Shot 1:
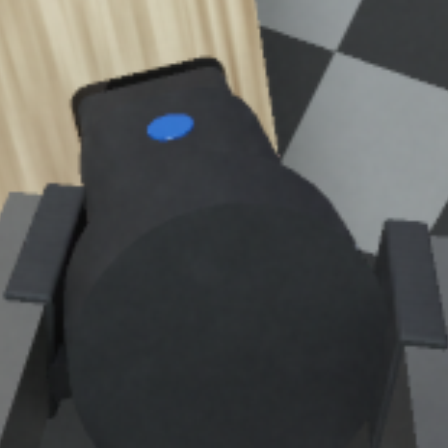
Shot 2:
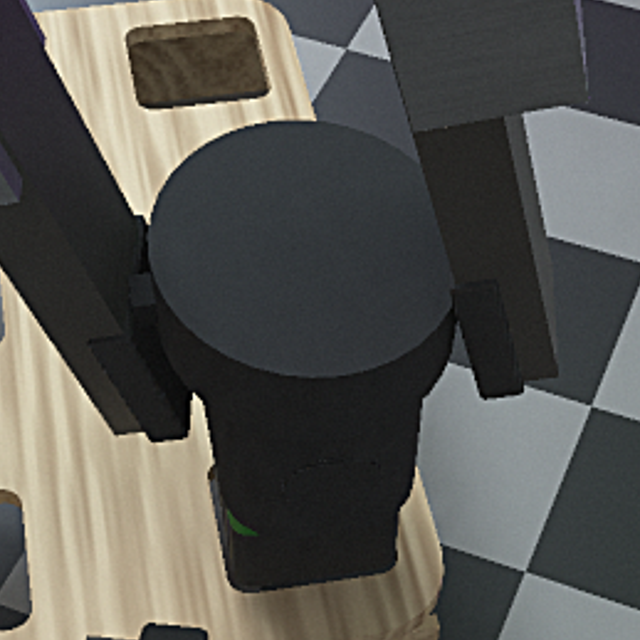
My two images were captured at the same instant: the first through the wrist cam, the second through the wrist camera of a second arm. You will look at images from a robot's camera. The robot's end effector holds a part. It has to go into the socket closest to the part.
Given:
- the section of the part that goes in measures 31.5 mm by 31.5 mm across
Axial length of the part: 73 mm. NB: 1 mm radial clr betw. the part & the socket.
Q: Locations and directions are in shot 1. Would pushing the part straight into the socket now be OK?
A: Yes. It's lined up and straight, so slide it straight in.
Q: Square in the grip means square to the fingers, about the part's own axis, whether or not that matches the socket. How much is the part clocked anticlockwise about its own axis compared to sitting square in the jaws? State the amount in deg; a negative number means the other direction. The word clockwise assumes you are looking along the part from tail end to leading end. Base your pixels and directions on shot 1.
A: +14
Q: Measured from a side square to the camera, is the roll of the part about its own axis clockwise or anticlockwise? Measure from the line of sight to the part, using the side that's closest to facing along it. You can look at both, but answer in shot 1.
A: clockwise
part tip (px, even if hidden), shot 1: (161, 142)
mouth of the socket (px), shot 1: (159, 140)
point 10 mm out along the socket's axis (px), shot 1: (167, 162)
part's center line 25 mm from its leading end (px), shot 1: (181, 202)
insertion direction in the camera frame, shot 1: [-0.16, -0.46, 0.87]
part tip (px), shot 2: (303, 516)
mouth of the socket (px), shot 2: (301, 514)
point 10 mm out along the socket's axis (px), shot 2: (301, 483)
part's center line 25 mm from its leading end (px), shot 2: (303, 434)
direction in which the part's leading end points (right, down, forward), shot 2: [-0.01, 0.57, 0.82]
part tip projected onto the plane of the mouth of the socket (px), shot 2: (303, 516)
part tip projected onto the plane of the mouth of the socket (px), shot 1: (161, 142)
